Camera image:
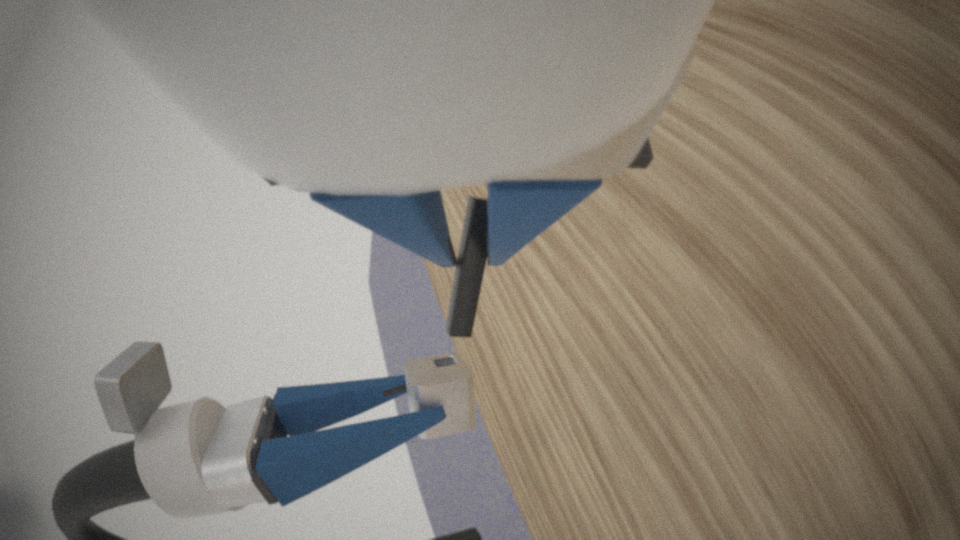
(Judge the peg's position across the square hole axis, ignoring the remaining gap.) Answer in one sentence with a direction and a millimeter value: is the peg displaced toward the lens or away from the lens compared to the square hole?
It is displaced 25.9 mm toward the lens.

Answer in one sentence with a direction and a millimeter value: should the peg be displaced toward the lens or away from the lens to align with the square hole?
It should be displaced 25.9 mm away from the lens.

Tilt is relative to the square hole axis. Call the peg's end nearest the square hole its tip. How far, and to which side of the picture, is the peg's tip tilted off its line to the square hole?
12.1° to the left

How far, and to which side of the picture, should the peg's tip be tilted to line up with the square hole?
12.1° to the right

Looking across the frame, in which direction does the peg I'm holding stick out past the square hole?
To the right.

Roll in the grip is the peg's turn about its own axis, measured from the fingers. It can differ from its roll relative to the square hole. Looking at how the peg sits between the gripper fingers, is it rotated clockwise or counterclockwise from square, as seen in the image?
Counterclockwise

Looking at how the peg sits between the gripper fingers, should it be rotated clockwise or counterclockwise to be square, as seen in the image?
Clockwise

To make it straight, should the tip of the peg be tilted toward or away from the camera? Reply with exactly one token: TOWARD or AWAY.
TOWARD
